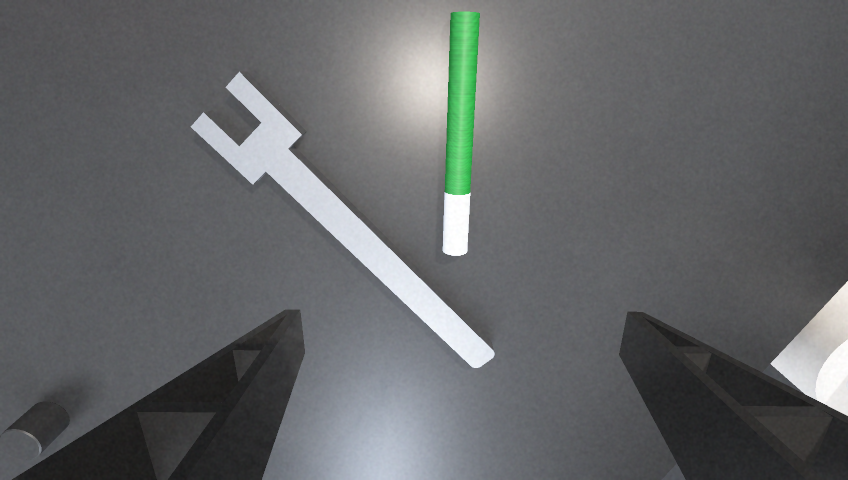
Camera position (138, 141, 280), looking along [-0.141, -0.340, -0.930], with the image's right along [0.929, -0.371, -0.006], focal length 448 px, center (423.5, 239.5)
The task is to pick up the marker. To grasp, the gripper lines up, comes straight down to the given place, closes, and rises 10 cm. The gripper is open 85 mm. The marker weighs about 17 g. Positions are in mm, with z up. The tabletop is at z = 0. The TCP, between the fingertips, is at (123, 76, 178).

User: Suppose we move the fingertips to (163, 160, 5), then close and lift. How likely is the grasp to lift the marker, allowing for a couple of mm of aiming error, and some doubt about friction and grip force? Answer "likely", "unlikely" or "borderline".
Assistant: likely

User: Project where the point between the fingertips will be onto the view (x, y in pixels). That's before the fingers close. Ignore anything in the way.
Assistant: (455, 9)

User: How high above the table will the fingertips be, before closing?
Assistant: 5 mm
